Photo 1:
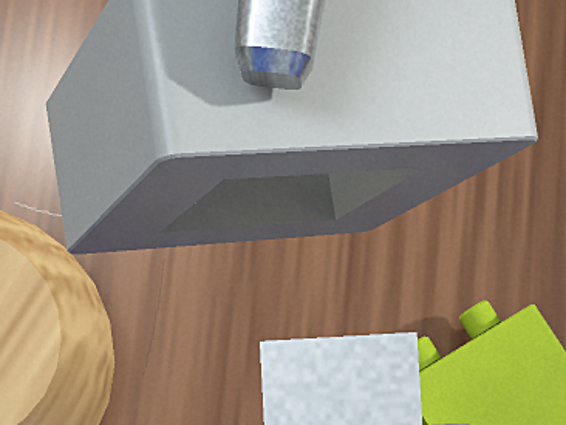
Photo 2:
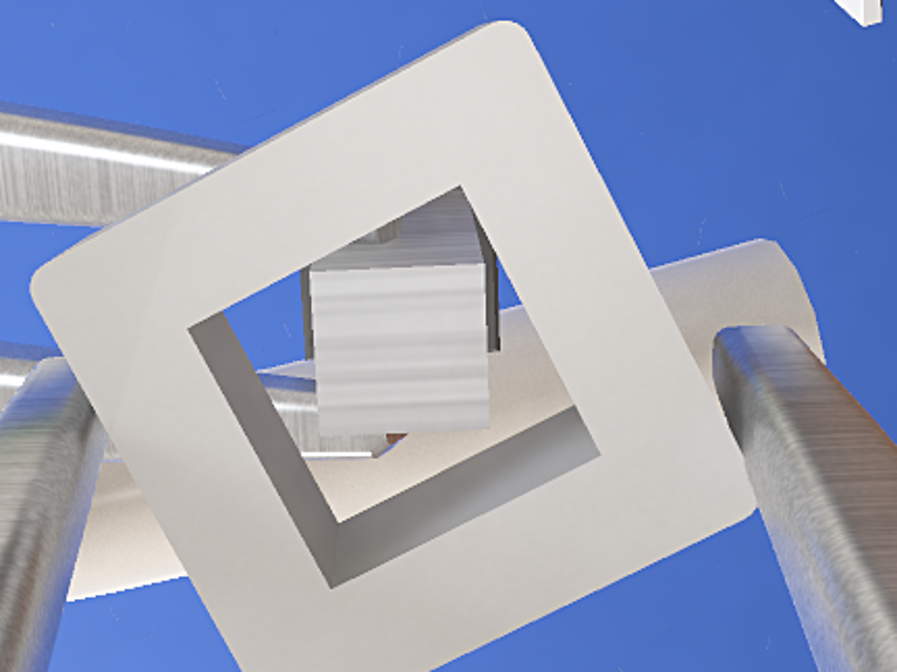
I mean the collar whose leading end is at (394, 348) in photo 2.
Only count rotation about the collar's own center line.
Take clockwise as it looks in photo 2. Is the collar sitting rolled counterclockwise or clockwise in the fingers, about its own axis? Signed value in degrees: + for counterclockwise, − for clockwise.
25
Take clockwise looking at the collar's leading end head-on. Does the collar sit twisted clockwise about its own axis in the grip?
Yes
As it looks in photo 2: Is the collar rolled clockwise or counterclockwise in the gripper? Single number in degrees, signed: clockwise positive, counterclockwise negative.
-25
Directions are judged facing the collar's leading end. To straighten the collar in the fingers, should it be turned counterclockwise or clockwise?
Counterclockwise
